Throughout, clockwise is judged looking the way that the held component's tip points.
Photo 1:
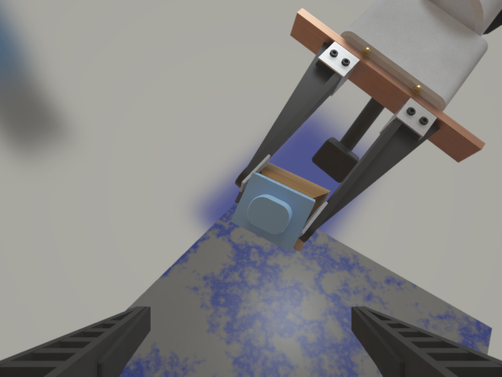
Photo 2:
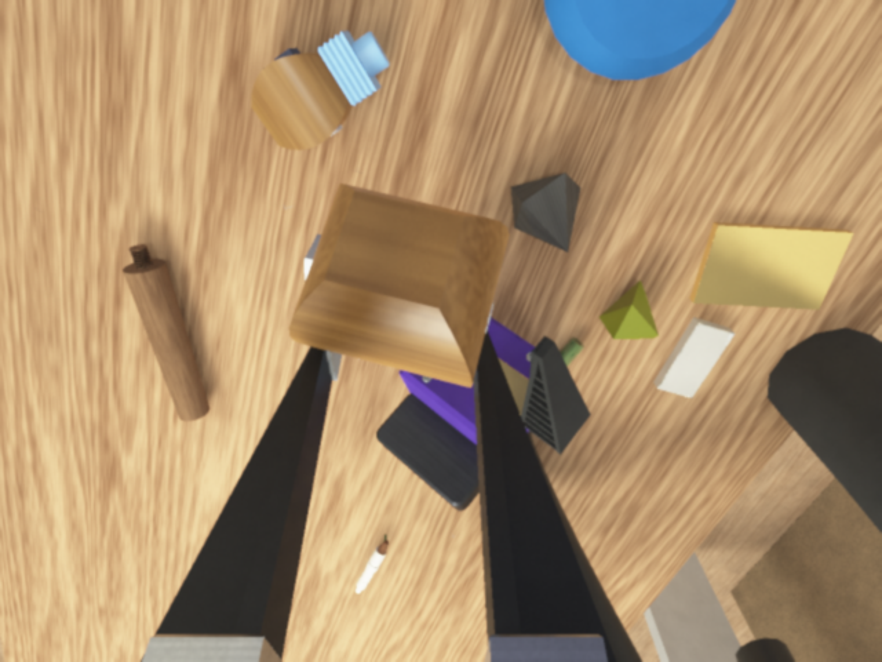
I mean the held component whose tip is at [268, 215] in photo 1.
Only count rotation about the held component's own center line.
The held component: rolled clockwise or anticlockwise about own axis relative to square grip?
Clockwise
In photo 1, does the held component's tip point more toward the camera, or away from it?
Toward
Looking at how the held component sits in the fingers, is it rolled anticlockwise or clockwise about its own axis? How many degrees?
Clockwise, 15 deg
